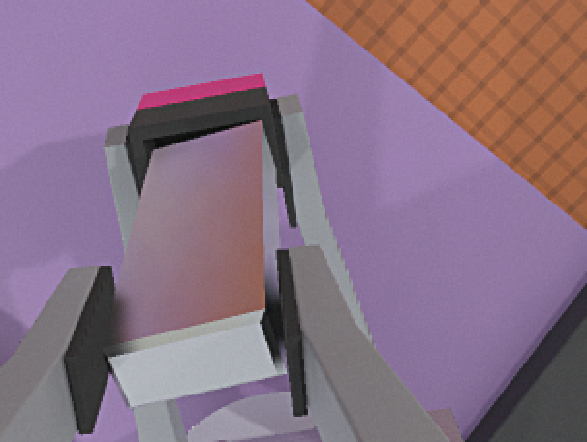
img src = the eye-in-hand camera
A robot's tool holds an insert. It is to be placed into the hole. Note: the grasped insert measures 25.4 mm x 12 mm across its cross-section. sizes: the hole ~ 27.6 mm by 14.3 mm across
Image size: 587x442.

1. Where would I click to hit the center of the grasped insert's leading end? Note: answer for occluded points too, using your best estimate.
(214, 157)
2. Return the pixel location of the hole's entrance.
(206, 159)
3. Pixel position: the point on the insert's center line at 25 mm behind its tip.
(209, 206)
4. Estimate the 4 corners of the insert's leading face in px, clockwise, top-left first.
(160, 151), (257, 124), (269, 163), (174, 188)
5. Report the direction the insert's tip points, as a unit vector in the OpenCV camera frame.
[0.02, -0.50, 0.86]
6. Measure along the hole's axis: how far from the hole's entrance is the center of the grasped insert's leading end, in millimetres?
5 mm
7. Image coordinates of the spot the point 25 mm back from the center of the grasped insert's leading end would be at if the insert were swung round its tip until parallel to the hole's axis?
(213, 190)
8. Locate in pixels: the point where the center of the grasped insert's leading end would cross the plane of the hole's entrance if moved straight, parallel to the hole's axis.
(215, 151)
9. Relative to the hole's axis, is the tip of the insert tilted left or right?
Right
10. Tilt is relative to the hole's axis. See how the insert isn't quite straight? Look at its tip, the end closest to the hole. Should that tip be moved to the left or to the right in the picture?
Left
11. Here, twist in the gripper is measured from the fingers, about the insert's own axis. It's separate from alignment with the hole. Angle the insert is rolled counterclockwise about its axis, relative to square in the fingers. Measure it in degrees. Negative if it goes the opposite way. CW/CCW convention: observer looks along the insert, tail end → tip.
11.1
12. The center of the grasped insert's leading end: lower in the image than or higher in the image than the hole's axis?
Higher
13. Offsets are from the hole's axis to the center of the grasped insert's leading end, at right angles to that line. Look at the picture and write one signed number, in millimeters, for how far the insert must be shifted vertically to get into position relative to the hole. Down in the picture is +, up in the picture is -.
+2 mm
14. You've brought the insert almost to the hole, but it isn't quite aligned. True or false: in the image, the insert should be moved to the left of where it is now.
True
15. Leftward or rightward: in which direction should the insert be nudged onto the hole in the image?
Leftward
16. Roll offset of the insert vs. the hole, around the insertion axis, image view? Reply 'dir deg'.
ccw 6.7
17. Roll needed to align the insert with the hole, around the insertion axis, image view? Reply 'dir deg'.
cw 6.7
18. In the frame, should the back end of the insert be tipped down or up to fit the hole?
up
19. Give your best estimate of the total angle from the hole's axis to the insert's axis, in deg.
8.4
